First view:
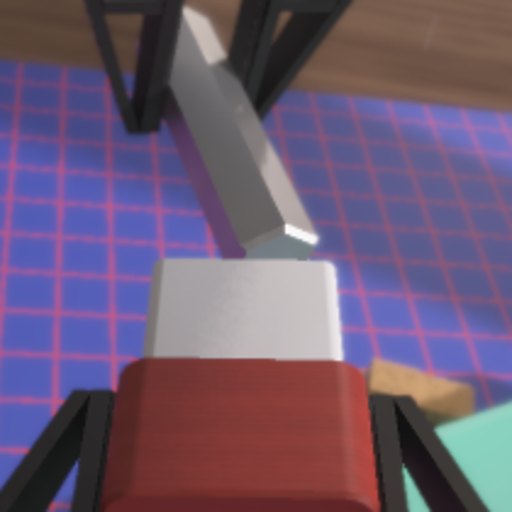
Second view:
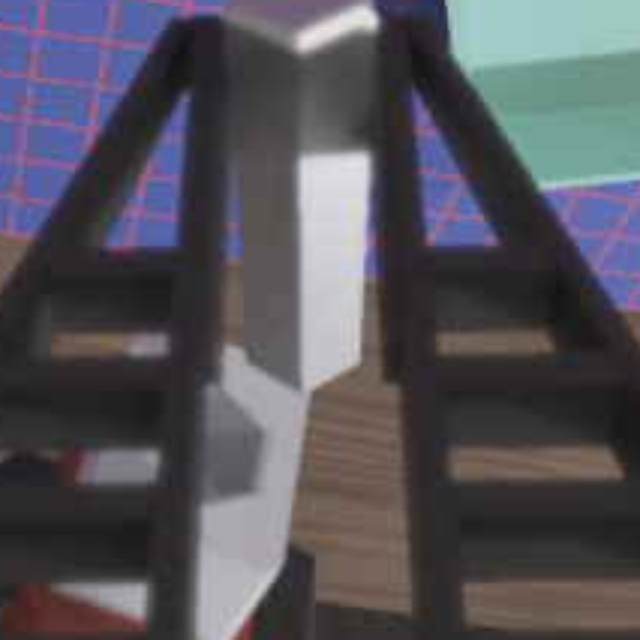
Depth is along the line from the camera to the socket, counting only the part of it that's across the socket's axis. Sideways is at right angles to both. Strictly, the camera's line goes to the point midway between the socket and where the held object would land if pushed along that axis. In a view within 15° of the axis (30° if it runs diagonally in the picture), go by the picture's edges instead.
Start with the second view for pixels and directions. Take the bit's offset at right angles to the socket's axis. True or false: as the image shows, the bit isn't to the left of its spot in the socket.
True

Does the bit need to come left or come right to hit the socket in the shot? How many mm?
Left, 2 mm

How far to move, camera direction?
3 mm toward the camera.

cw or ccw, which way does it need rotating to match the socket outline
cw

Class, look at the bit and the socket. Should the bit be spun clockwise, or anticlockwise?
clockwise

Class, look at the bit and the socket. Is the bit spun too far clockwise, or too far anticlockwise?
anticlockwise

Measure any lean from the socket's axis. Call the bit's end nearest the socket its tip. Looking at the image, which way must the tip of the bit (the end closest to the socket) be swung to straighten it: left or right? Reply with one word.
left

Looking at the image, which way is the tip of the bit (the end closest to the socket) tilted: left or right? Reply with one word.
right

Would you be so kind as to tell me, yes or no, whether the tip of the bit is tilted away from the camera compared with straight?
Yes

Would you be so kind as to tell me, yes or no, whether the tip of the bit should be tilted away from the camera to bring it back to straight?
No

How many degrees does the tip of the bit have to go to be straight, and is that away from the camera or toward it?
14°, toward the camera
